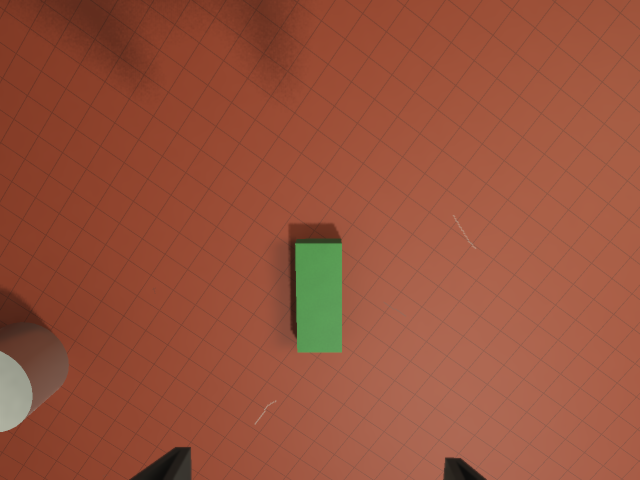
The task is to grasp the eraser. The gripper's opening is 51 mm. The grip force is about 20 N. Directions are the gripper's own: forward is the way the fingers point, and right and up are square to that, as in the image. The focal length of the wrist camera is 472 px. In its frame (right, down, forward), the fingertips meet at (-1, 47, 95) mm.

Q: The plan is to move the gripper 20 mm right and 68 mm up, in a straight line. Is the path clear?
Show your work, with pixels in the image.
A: Path of the gripper's tip: (317, 472) to (442, 132)
Height above the table: 136 mm to 136 mm
Nothing is in the way.
Answer: Yes.

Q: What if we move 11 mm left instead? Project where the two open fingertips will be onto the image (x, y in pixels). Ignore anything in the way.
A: (139, 464) and (390, 474)

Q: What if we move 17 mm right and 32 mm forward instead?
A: (287, 390) and (477, 397)

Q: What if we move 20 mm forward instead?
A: (214, 413) and (423, 421)
